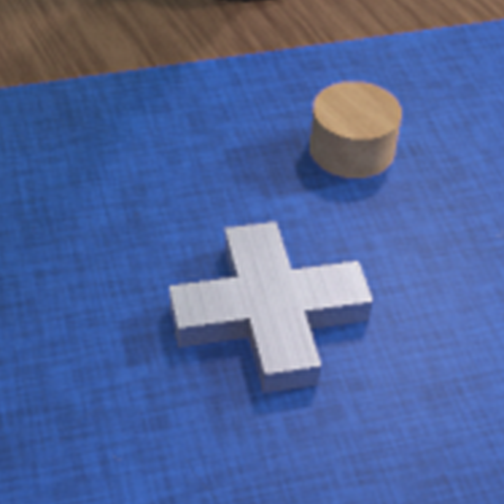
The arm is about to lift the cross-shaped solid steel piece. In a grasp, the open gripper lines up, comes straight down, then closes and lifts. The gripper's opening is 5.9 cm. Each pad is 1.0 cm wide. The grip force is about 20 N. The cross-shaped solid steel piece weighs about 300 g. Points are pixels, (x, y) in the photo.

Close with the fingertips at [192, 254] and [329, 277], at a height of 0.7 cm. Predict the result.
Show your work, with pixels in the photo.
Way in: a finger hits the cross-shaped solid steel piece at [329, 277].
Answer: A finger hits the cross-shaped solid steel piece on the way in.
